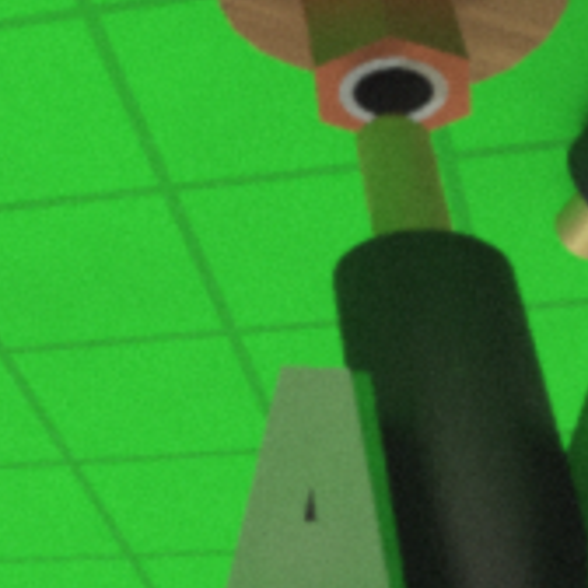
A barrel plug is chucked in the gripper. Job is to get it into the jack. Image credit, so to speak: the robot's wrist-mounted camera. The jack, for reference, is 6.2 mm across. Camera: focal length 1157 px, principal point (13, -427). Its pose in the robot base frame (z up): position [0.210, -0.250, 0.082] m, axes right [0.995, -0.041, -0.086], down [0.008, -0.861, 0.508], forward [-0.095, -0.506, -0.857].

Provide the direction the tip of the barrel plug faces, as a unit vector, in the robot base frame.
[0.00, 0.00, -1.00]
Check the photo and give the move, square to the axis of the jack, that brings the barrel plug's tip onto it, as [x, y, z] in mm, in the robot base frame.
[0.8, -0.1, 0.0]
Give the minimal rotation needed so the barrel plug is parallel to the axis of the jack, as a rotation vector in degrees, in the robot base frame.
[0, 0, 0]
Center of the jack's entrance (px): (392, 92)
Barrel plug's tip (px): (390, 129)
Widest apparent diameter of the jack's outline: 82 px
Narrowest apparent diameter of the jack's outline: 50 px
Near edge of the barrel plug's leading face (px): (387, 113)
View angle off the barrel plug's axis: 56 degrees
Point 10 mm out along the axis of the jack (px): (420, 218)
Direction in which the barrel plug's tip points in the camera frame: [0.09, -0.51, 0.86]
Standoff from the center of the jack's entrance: 3 mm
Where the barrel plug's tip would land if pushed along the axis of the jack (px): (382, 90)
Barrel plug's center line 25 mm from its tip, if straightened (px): (475, 532)
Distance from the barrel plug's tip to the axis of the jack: 1 mm
